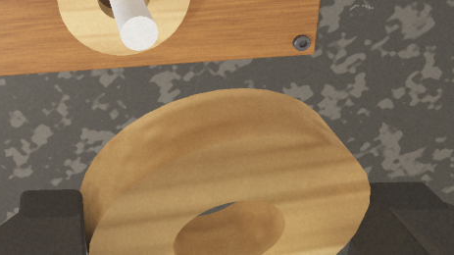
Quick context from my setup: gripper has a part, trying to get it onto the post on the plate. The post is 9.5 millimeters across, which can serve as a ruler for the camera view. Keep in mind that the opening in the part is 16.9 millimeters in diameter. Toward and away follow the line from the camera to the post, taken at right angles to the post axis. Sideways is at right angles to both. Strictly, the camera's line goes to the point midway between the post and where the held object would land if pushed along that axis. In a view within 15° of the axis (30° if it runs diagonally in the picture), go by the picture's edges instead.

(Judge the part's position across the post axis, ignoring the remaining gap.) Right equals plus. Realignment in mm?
-1 mm

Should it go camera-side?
Yes.

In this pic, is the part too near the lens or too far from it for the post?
Too far

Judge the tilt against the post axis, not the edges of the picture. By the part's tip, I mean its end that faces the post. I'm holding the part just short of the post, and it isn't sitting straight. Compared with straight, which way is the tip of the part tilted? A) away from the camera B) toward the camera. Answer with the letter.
B

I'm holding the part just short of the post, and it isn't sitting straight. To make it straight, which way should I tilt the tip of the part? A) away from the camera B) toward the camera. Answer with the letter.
A

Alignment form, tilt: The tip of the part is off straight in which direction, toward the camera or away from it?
The tip is off straight by 12° toward the camera.

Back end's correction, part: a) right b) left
b

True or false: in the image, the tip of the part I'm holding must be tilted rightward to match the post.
True
